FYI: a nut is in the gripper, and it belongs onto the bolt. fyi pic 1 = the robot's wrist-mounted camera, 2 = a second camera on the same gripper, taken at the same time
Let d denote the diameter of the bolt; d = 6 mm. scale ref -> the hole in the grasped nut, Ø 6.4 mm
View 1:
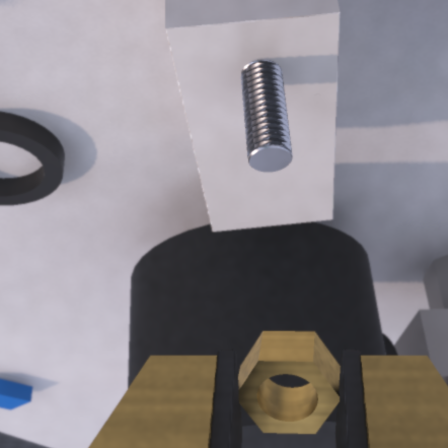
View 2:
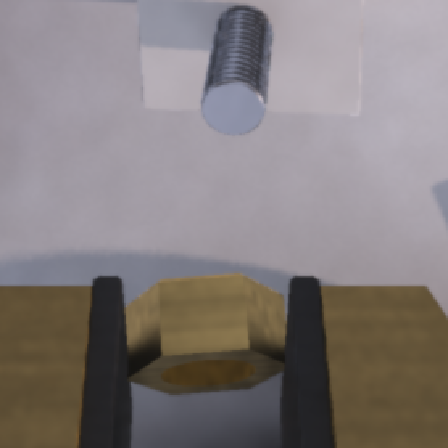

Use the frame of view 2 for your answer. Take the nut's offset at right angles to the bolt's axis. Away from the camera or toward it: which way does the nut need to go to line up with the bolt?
away
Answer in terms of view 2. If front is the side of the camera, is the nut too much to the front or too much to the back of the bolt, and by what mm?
Too much to the front, 1 mm.
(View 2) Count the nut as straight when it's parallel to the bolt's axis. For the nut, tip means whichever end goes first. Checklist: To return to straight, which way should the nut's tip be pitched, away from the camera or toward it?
The tip should be pitched 29.2° away from the camera.
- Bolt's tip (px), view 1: [270, 160]
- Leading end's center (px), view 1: [290, 365]
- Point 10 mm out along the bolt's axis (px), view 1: [277, 227]
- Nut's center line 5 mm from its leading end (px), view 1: [287, 397]
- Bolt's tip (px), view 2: [232, 109]
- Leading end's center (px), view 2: [203, 298]
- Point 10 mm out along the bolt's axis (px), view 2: [223, 174]
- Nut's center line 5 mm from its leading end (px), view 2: [208, 371]
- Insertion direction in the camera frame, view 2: [0.10, -0.44, 0.89]
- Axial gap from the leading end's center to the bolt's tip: 27 mm
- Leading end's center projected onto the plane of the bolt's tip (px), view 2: [233, 95]
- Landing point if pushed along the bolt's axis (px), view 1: [270, 166]
